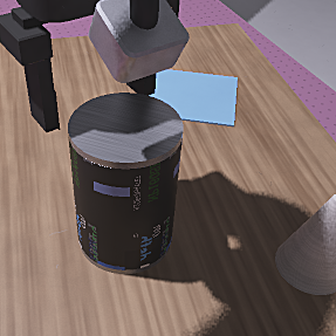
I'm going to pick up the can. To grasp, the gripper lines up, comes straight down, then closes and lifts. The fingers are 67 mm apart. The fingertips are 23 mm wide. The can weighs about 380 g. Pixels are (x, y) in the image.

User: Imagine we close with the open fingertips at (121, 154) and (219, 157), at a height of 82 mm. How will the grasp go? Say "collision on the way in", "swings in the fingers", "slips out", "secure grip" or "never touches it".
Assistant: collision on the way in
